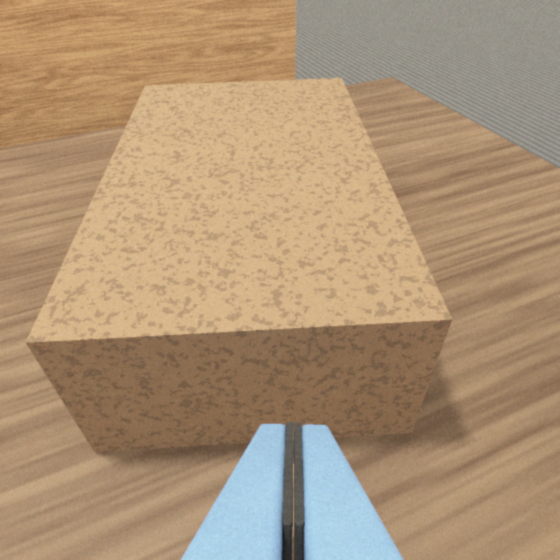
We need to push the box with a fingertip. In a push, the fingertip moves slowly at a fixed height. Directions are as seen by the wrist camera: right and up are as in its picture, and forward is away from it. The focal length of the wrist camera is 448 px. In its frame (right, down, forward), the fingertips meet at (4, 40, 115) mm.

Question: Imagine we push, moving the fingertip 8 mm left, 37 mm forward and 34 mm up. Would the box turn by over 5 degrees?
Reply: No.

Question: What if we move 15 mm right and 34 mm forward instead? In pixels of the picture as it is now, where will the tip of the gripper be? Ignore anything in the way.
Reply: (335, 400)

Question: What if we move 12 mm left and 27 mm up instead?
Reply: (247, 330)

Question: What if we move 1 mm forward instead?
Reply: (293, 435)

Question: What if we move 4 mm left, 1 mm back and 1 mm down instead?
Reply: (276, 443)
